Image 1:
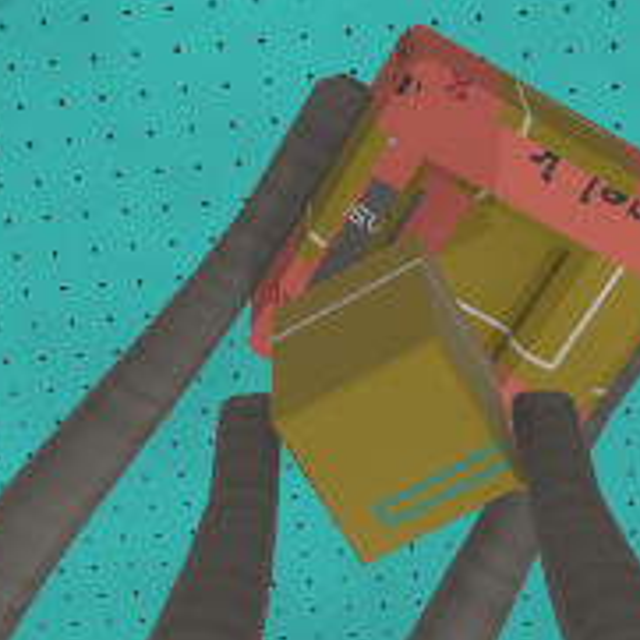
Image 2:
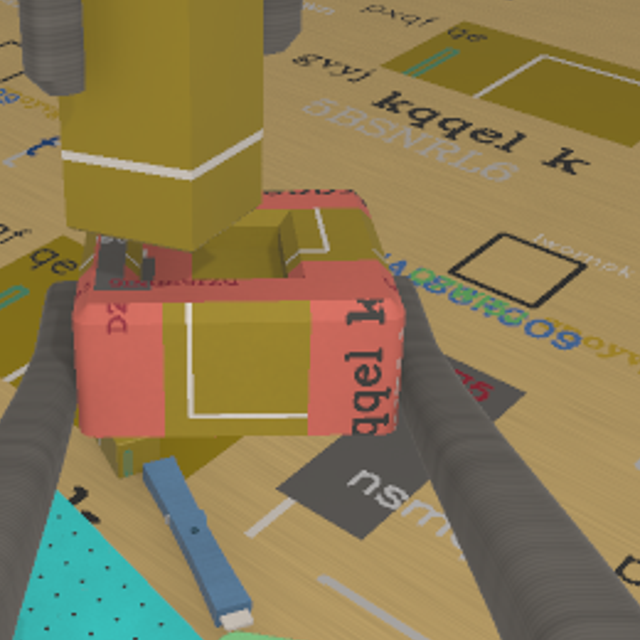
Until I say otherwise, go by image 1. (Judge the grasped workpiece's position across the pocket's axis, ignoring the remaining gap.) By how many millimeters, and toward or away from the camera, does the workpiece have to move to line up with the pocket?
1.4 mm toward the camera.
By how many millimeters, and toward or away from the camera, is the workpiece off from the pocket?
1.4 mm away from the camera.
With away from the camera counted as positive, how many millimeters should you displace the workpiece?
-1.4 mm
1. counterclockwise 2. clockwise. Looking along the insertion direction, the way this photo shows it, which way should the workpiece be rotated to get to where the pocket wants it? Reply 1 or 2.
1
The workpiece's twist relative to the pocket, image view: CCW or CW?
CW
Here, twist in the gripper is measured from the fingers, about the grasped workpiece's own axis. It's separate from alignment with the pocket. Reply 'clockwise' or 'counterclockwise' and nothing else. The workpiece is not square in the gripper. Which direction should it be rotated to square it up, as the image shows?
clockwise
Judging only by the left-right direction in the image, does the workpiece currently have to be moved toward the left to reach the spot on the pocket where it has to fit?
No
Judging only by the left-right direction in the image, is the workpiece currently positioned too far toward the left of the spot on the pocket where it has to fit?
Yes
